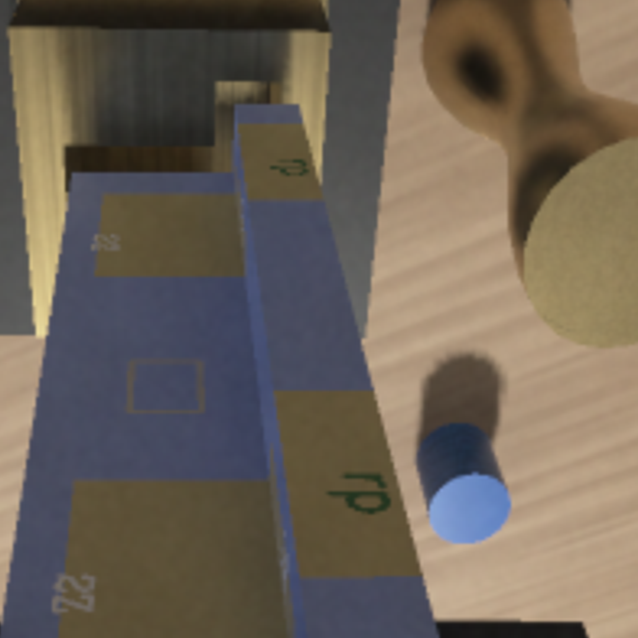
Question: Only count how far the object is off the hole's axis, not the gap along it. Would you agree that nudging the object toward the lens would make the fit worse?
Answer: Yes
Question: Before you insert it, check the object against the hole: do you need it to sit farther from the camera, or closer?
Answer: Farther
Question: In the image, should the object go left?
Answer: Yes
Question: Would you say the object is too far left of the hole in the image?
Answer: No
